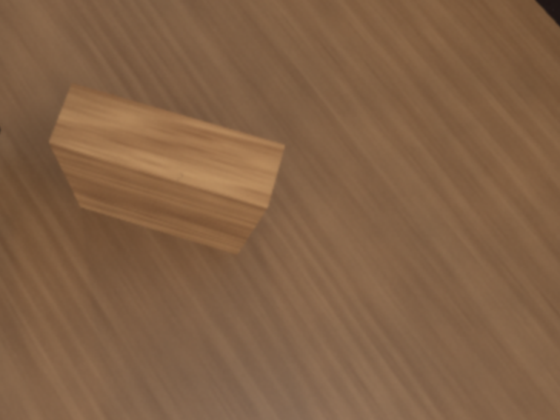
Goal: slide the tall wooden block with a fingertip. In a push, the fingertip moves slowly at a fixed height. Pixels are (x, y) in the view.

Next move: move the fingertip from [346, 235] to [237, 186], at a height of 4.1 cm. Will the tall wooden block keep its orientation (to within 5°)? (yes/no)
yes
